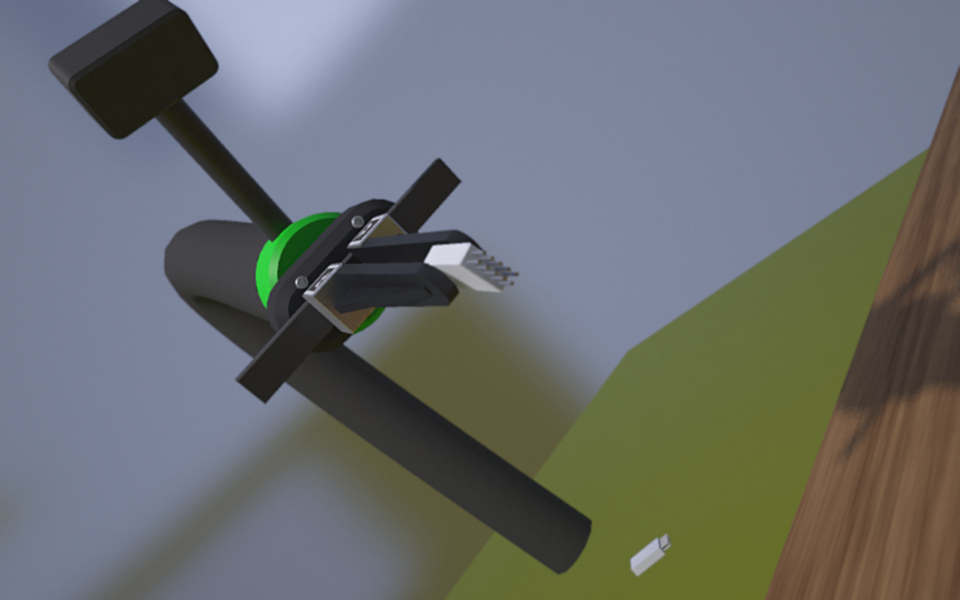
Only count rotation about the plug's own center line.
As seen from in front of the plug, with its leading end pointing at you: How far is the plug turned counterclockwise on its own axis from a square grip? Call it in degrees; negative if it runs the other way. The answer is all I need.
13

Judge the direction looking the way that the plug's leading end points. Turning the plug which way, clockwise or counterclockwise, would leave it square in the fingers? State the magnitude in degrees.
counterclockwise, 13 deg

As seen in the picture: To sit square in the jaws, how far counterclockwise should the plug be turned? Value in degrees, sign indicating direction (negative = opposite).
-13

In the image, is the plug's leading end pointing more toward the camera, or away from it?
toward

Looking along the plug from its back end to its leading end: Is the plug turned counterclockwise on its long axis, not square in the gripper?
no
